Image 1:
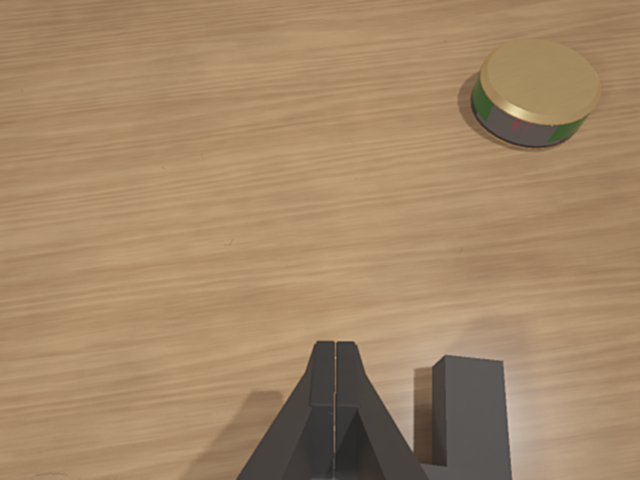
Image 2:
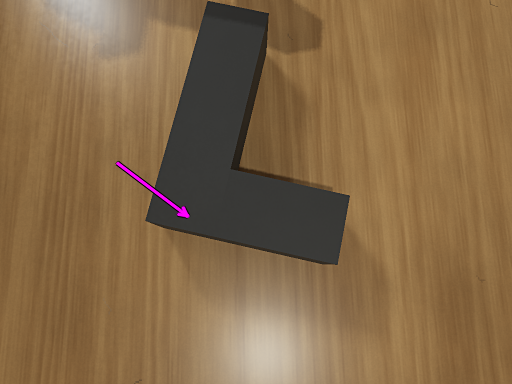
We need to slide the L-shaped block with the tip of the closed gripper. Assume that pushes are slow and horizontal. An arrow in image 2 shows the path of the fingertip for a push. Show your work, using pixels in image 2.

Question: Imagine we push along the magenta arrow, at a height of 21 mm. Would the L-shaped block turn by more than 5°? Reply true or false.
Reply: Center of mass: (235, 155)
Path: (117, 163) to (187, 215)
Looking along the push, its line passes 37 mm right of the center of mass.
Pushing on the right turns it counterclockwise.
Answer: true
